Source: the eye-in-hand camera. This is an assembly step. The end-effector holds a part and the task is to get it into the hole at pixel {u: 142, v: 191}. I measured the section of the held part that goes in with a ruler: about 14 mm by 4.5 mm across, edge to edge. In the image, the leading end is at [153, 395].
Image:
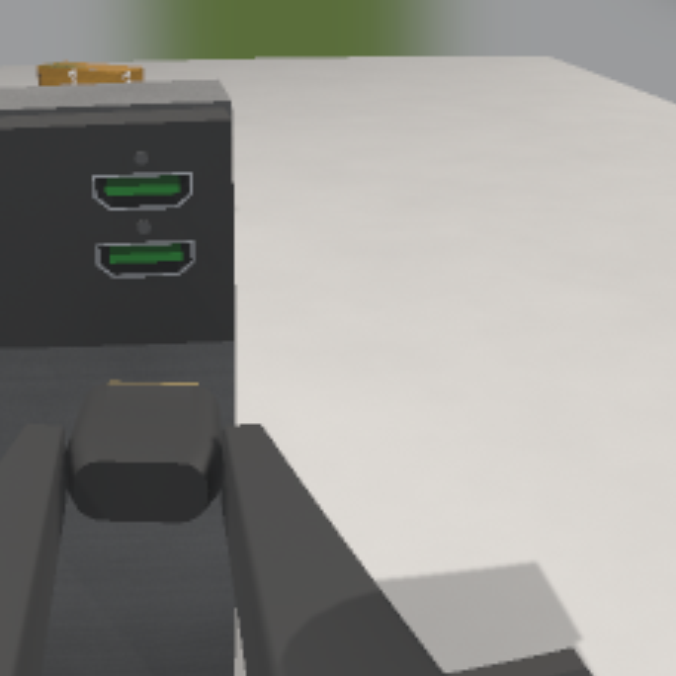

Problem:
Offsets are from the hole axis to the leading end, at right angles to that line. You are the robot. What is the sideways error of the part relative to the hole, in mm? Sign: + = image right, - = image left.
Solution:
+1.0 mm
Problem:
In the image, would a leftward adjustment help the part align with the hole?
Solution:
Yes
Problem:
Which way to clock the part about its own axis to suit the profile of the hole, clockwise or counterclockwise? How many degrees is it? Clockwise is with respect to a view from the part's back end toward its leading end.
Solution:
counterclockwise, 2.2 degrees
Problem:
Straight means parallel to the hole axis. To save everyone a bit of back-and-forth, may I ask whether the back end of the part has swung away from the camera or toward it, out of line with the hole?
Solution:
Toward
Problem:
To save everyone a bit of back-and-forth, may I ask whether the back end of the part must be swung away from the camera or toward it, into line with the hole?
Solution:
Away
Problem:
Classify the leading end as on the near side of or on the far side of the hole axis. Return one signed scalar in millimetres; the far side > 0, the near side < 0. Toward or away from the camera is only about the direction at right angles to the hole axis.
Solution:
32.8
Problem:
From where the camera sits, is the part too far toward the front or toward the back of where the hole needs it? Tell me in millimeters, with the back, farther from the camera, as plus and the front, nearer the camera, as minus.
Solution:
+32.8 mm
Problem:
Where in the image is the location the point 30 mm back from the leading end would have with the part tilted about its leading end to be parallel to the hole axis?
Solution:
[155, 491]
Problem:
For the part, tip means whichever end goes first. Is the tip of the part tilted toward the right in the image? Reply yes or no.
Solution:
yes
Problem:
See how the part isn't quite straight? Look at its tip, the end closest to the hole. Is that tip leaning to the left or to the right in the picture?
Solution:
Right
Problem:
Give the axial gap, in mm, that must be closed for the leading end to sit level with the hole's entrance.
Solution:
Unclear when looking along the axis: roughly 0 to 15 mm. A side view would settle it.
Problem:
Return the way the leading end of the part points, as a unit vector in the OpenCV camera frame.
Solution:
[0.06, -0.13, 0.99]
